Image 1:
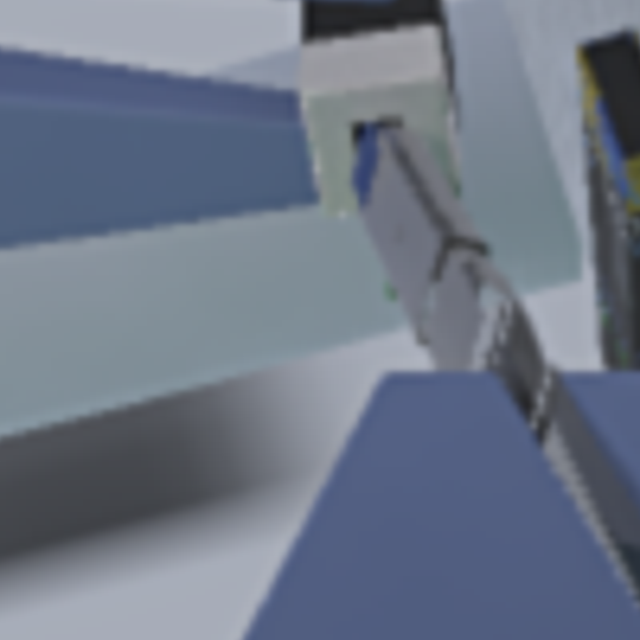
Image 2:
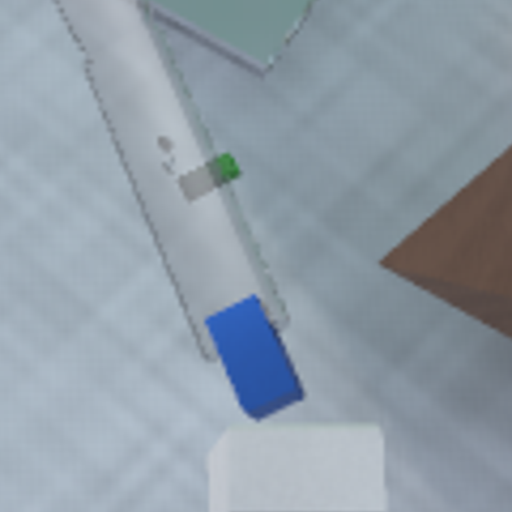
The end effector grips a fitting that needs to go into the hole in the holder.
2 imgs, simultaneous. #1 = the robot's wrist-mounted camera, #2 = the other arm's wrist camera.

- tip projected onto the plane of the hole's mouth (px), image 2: [276, 437]
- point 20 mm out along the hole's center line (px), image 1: [383, 293]
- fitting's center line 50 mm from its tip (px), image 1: [479, 345]
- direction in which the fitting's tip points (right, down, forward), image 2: [0.32, 0.89, -0.33]
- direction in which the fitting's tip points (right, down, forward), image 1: [0.00, -0.28, 0.96]
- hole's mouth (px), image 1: [381, 149]

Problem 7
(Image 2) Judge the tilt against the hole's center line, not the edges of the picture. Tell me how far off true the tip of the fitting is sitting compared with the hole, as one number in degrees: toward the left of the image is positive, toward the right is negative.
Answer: -20.1°

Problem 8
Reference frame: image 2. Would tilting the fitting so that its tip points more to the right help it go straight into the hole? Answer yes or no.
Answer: no
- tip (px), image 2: [275, 405]

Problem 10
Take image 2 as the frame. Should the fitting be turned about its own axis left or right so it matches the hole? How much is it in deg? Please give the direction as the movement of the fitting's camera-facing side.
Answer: right, 25.0 deg

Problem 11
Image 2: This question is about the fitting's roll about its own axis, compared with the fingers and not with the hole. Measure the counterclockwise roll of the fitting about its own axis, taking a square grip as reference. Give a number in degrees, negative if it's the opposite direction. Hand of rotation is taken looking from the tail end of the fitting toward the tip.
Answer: -12.6
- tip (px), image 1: [378, 155]

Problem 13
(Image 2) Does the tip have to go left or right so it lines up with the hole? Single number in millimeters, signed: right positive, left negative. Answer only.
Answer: 1.3

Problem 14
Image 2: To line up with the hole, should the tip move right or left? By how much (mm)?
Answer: right, 1.3 mm
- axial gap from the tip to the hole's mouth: 2.9 mm
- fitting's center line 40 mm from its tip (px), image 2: [119, 42]
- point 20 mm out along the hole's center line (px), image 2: [284, 221]
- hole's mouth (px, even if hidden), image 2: [291, 437]
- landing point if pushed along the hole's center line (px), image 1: [378, 136]

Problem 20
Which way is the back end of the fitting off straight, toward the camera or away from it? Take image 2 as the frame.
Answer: Away from the camera, by 6.6°.

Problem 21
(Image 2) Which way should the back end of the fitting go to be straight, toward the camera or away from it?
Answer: Toward the camera, by 6.6°.
